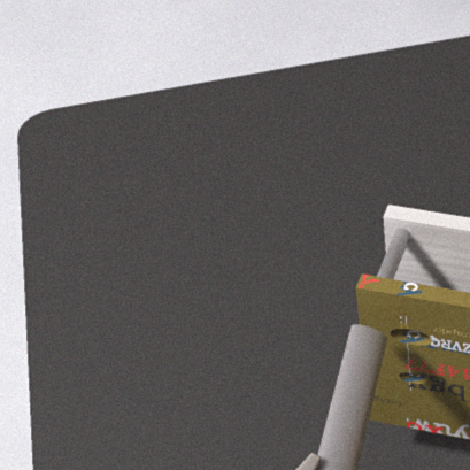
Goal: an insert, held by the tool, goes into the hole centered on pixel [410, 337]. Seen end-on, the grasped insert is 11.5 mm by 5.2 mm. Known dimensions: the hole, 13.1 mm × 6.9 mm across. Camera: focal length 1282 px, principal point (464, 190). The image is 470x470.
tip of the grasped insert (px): (369, 333)
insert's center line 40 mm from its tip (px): (341, 444)
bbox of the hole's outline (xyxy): [390, 328, 431, 345]
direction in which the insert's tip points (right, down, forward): [0.13, -0.68, 0.72]
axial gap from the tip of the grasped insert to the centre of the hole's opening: 6.5 mm
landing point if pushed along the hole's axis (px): (375, 316)
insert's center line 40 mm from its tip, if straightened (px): (326, 441)
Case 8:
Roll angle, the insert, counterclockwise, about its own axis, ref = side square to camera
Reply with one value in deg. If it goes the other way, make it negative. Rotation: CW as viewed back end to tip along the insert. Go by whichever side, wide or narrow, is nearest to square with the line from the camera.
-12
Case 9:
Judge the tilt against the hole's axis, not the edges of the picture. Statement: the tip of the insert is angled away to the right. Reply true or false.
false
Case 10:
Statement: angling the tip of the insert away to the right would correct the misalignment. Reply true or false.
true
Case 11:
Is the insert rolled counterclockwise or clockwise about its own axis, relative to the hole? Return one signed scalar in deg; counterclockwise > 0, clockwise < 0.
-25
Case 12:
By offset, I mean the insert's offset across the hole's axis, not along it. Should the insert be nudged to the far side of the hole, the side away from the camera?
Yes
